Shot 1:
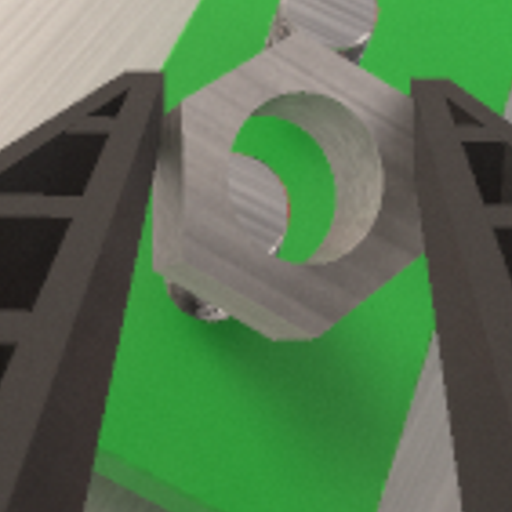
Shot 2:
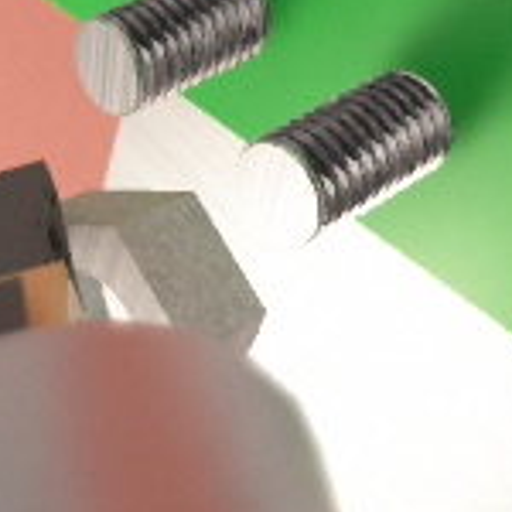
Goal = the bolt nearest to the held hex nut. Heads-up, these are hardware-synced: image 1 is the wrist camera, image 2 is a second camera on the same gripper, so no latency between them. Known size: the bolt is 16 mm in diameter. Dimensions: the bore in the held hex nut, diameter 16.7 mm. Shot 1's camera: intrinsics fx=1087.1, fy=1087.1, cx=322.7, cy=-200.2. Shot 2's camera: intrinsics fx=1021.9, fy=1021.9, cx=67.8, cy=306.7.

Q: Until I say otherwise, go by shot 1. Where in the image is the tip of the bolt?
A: (234,207)

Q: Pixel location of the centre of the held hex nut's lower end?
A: (266,192)

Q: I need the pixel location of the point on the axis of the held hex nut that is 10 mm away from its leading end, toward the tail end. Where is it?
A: (295,180)

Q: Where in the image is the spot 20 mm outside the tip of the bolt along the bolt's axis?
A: (254,151)

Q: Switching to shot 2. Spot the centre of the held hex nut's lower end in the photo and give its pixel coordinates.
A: (158,298)

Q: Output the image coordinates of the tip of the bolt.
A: (275,195)

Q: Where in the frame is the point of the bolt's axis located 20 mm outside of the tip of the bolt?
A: (163,259)

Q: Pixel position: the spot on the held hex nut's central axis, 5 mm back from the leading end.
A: (130,313)

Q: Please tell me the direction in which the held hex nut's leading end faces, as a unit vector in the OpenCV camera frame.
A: [0.67, -0.34, 0.66]

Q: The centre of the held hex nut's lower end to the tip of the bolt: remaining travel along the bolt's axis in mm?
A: 27.3 mm

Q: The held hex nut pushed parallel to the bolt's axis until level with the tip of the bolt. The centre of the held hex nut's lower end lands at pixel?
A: (318,203)

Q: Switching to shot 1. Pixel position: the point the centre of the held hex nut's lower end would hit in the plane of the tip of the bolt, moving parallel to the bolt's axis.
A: (236,265)

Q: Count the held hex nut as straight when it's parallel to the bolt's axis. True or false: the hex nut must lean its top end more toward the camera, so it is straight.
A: False

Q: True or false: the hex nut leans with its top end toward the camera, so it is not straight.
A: True

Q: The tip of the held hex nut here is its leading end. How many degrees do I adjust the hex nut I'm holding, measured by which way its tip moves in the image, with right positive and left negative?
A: 13.1°

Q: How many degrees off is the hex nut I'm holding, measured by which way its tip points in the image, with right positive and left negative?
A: -13.1°

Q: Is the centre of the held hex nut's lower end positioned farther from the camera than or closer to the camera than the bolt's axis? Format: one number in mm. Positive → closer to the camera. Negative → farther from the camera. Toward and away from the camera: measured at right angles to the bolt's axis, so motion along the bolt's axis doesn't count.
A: 6.9

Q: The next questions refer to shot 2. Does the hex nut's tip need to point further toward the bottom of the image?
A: No

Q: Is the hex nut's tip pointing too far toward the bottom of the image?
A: Yes
